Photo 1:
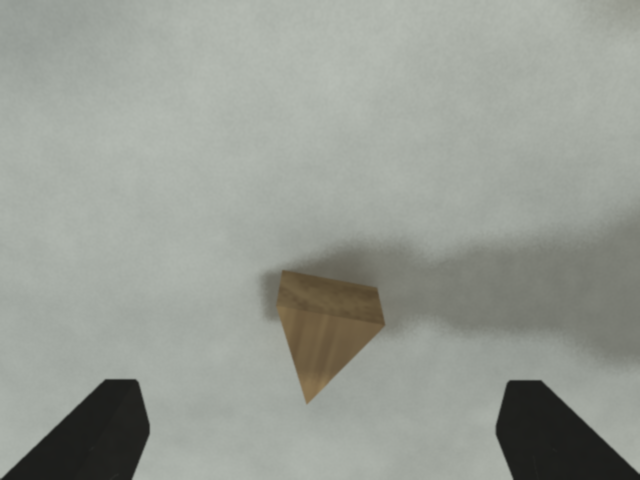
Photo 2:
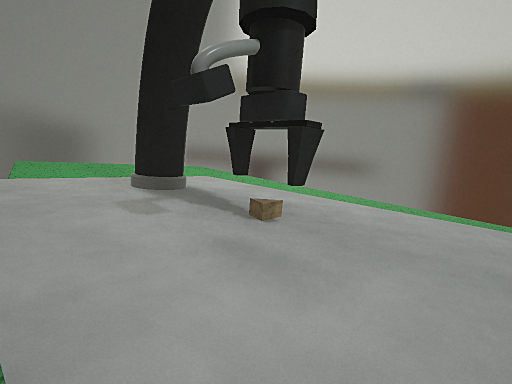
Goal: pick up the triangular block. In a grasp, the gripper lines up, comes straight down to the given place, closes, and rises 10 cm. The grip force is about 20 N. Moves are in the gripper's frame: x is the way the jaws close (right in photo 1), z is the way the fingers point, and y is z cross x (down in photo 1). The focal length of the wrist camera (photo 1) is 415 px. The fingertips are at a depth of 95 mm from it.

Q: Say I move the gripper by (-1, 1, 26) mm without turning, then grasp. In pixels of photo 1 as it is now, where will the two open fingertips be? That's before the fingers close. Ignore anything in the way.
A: (177, 335) and (462, 335)

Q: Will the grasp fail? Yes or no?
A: No

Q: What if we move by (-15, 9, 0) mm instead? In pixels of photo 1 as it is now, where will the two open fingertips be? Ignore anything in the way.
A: (91, 430) and (433, 431)

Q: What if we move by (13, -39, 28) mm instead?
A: (212, 204) and (541, 204)

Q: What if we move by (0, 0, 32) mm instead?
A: (185, 320) and (459, 320)

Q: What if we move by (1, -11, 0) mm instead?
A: (139, 369) and (514, 369)

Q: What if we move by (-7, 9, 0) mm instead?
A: (120, 430) and (462, 431)

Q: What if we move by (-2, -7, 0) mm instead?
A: (127, 380) and (496, 381)

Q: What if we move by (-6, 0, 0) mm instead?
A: (119, 404) and (474, 405)
